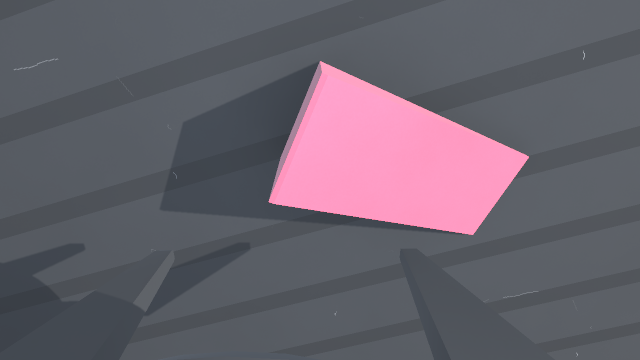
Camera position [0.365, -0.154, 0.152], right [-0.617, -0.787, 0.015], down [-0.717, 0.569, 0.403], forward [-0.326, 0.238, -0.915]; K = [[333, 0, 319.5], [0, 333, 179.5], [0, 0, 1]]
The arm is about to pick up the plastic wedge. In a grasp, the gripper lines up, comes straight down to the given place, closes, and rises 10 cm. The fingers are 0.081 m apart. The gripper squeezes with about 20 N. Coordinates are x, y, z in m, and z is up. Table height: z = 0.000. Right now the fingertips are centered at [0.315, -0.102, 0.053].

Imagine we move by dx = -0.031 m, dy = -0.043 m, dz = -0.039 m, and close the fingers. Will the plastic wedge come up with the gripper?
No.

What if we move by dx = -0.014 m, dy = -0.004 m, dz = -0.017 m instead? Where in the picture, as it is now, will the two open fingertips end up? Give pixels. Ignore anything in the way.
[220, 245] and [415, 244]

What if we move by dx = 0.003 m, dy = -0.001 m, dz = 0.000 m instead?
[169, 247] and [398, 245]

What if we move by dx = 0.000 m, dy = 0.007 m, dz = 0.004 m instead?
[155, 272] and [385, 270]

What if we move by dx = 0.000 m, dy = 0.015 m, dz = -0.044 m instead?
[187, 215] and [353, 215]

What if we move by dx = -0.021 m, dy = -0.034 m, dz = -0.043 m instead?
[292, 189] and [463, 188]

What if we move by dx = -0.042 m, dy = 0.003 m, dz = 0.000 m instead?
[249, 325] and [450, 323]
